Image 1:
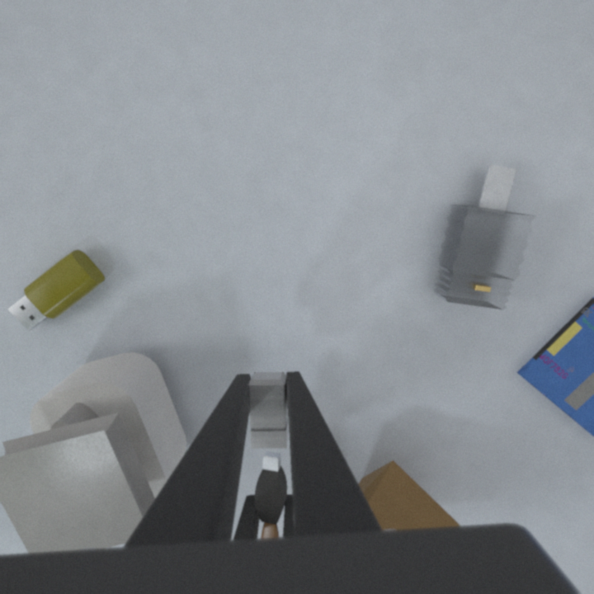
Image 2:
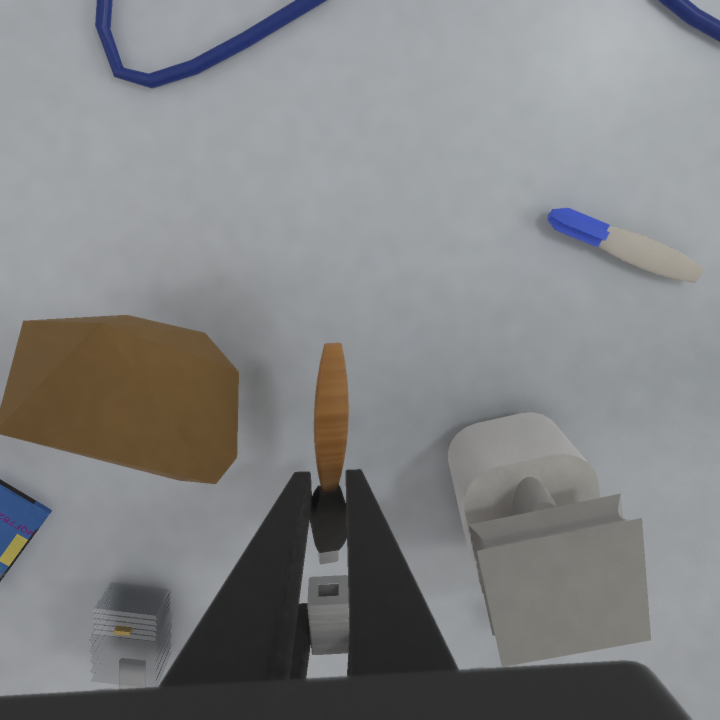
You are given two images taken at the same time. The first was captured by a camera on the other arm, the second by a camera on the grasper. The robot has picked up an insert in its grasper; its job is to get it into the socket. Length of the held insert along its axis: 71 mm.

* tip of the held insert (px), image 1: [272, 454]
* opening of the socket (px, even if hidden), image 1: [270, 440]
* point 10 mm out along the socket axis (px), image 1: [271, 467]
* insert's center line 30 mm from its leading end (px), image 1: [270, 527]
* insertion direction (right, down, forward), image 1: [-0.03, -0.99, -0.15]
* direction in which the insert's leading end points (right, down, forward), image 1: [0.03, -0.99, -0.16]
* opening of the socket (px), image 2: [328, 589]
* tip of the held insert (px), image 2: [327, 559]
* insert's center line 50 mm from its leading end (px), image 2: [331, 417]
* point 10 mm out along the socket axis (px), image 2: [326, 566]
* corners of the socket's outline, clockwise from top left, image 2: [318, 584], [338, 583], [338, 595], [317, 596]
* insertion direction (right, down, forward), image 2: [0.02, 0.91, 0.42]
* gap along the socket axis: 7.8 mm
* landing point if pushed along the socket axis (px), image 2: [328, 577]
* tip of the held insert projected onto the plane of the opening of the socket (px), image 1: [271, 434]
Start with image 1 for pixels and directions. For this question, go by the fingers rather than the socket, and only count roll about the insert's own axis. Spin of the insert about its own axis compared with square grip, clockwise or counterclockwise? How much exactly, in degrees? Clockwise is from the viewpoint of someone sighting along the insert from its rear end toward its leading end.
counterclockwise, 11°
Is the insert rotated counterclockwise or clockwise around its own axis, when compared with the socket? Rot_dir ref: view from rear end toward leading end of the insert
counterclockwise
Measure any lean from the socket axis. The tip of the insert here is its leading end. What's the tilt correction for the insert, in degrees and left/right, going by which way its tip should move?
3° left
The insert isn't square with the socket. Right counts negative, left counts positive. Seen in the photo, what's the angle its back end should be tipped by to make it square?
-3°
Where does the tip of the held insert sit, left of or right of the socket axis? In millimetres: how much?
right, 0.4 mm
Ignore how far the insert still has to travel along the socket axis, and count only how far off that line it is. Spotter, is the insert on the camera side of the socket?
No
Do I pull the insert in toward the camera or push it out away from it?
Pull it in toward the camera, 4.6 mm.
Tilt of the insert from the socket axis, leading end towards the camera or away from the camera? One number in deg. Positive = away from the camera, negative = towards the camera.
-1
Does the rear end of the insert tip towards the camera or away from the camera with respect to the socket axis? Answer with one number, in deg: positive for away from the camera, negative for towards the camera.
1
